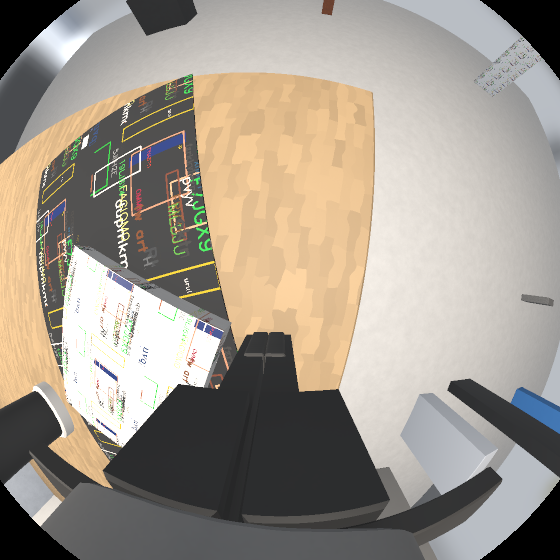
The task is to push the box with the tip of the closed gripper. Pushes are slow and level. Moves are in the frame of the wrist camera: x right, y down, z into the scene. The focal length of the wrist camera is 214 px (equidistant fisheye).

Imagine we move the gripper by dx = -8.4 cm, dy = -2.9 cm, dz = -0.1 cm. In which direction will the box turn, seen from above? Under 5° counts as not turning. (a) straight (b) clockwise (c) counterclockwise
c

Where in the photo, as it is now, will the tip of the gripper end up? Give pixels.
(144, 300)

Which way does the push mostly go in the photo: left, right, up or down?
left

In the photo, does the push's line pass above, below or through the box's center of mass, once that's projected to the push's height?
Above it

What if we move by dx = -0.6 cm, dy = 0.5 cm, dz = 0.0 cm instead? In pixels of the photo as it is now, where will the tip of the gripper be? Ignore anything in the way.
(259, 358)

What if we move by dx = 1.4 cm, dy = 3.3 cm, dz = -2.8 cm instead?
(294, 421)

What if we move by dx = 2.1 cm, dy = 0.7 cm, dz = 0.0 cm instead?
(303, 360)
